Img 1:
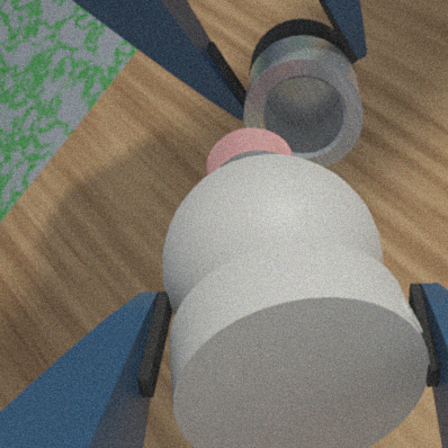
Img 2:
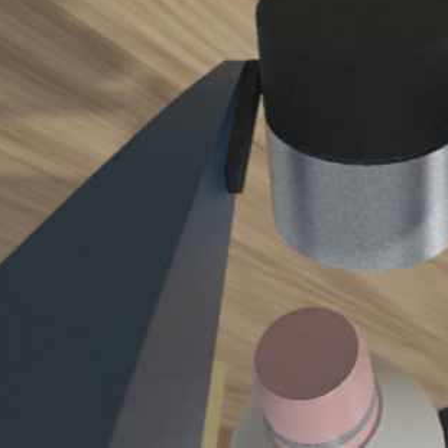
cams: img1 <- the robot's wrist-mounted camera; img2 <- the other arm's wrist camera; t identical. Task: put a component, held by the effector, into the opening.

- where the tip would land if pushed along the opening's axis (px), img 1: [254, 116]
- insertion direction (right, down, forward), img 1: [-0.04, -0.58, 0.81]

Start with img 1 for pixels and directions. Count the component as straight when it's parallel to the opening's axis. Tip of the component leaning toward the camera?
Yes

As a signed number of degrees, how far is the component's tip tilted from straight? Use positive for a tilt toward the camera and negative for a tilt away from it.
+5°
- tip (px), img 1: [249, 161]
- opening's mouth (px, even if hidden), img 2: [370, 202]
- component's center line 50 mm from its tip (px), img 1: [284, 308]
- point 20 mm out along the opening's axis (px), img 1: [304, 151]
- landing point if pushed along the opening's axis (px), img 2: [298, 230]
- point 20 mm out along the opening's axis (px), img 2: [372, 293]
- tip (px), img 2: [306, 351]

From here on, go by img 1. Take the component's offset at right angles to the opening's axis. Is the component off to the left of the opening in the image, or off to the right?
It's off to the left.

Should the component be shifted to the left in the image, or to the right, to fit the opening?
It should be shifted to the right.
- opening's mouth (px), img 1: [303, 118]
